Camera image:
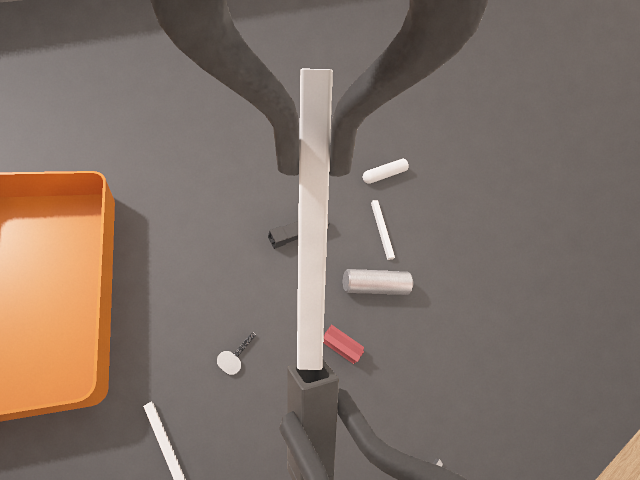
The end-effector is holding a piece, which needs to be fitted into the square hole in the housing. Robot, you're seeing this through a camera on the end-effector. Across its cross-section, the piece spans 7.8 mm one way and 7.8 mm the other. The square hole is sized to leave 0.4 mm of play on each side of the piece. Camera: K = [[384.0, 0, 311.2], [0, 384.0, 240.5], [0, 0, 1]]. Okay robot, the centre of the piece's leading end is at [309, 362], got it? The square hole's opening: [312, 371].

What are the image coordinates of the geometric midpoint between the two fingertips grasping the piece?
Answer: [314, 170]
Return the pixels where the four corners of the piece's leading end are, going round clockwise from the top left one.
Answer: [297, 354], [321, 355], [322, 370], [296, 369]
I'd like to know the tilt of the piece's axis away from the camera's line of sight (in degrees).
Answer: 54.9°
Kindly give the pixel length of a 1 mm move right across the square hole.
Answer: 3.2
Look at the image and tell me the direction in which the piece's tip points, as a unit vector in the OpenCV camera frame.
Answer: [-0.02, 0.95, 0.30]
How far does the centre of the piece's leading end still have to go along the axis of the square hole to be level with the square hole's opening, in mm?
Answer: 1.8 mm
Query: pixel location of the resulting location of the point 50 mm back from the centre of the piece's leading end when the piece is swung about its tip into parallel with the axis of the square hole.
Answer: [313, 206]
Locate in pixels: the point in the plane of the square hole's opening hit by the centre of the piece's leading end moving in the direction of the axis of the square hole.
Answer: [309, 367]
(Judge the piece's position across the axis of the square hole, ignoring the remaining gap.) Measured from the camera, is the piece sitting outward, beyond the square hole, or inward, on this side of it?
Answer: Outward
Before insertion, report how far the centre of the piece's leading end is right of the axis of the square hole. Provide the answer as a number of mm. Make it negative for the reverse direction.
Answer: -1.0
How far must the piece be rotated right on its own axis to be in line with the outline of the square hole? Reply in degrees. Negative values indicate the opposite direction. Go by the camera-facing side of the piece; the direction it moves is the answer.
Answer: 25.7
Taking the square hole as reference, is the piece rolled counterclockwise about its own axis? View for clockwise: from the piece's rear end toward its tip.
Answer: no
